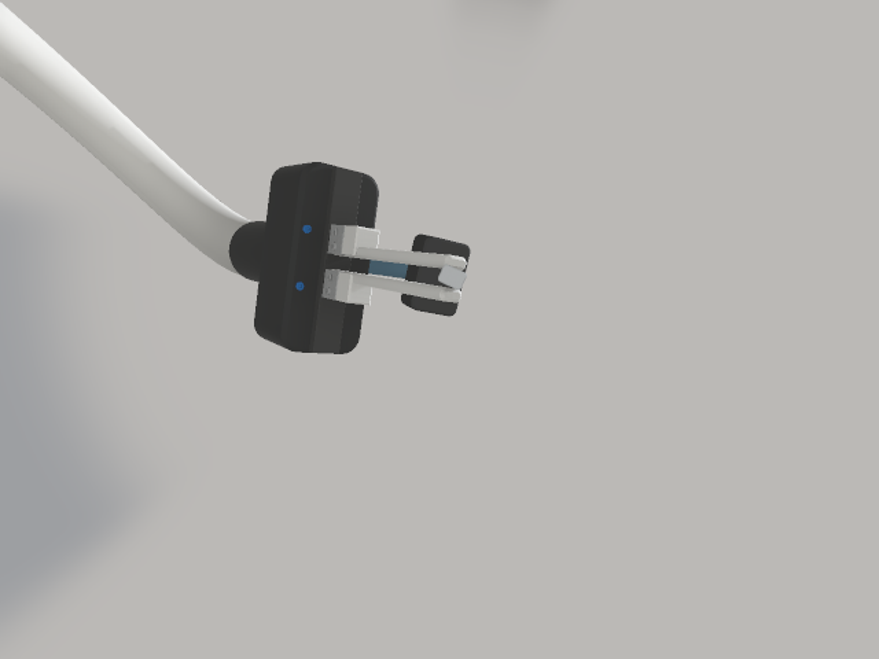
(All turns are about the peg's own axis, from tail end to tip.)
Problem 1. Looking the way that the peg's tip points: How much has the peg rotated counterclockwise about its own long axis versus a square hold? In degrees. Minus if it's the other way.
16
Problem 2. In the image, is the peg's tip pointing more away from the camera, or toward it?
Toward
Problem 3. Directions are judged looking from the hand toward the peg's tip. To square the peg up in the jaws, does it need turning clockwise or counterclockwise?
Clockwise
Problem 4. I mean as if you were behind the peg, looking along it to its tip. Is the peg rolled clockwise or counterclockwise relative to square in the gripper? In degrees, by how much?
Counterclockwise, 16°
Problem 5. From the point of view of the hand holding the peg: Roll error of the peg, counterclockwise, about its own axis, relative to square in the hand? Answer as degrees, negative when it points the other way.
16
